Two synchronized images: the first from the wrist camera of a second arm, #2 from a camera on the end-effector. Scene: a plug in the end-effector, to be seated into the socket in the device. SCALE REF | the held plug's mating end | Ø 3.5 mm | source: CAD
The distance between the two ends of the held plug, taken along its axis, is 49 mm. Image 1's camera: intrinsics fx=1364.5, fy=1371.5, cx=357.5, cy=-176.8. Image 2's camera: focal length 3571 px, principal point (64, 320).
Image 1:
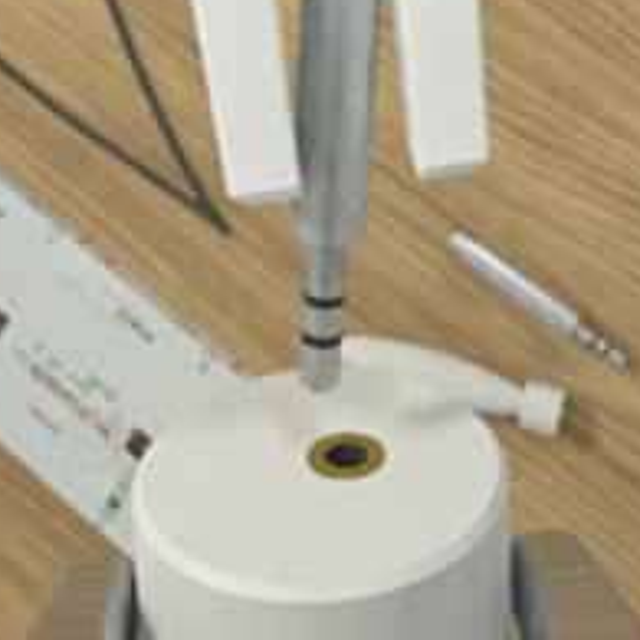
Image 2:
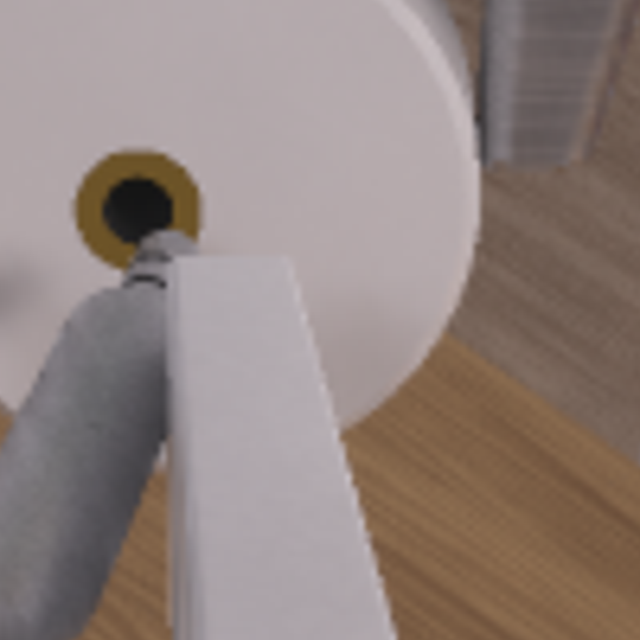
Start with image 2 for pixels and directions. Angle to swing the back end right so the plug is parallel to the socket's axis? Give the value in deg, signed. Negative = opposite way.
5
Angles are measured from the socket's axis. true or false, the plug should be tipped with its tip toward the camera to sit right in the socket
false
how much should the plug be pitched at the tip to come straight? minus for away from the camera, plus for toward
-3°
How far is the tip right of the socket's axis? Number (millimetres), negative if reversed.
2
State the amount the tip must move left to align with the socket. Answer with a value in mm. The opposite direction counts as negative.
2
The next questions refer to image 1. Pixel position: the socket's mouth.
(346, 456)
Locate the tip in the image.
(319, 385)
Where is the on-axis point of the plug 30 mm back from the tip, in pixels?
(338, 46)
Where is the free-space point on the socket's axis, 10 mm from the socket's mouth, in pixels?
(341, 347)
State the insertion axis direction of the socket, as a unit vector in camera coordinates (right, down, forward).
[0.04, 0.99, 0.14]
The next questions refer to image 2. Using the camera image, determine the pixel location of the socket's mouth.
(138, 211)
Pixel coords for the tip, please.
(170, 258)
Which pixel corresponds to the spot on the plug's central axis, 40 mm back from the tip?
(28, 565)
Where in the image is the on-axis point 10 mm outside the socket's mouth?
(126, 266)
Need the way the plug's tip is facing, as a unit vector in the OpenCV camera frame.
[0.18, -0.34, 0.92]
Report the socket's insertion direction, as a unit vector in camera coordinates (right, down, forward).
[0.08, -0.32, 0.94]
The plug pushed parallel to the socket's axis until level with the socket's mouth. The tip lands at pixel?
(176, 223)
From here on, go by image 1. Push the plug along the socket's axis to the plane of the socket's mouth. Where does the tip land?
(321, 453)
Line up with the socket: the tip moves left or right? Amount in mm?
right, 2 mm
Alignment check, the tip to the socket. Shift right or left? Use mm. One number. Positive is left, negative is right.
-2
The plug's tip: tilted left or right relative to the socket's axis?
left
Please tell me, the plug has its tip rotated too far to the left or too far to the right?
Too far to the left.
